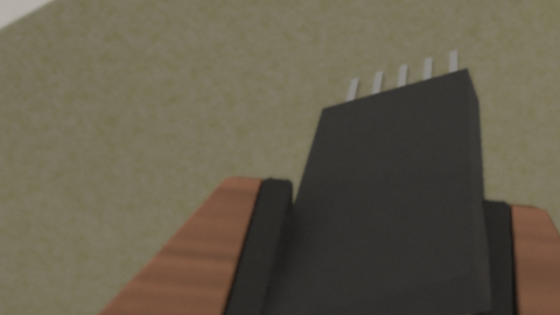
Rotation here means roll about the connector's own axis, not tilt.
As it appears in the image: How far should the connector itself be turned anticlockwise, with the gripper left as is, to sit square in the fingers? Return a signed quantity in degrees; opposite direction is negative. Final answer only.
-24

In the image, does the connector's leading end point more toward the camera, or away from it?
Away

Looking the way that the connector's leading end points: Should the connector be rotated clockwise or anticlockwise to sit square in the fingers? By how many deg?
Clockwise, 24°

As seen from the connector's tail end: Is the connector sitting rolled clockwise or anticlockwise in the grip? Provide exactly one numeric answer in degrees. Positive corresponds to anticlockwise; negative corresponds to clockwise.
24
